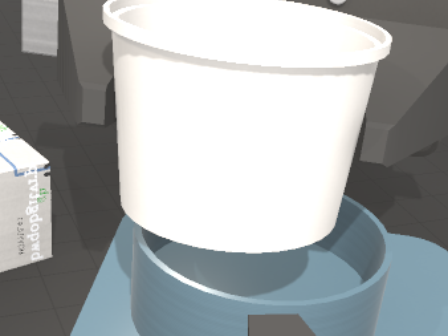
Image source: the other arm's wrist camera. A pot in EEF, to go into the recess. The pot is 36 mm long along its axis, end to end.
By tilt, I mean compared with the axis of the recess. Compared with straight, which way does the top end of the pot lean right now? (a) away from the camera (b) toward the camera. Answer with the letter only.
a
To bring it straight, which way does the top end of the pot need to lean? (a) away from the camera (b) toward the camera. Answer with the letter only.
b
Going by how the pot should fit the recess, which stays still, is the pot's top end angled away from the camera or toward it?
The top end is angled 6 degrees away from the camera.
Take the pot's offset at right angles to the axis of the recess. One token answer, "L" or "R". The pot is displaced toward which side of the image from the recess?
L
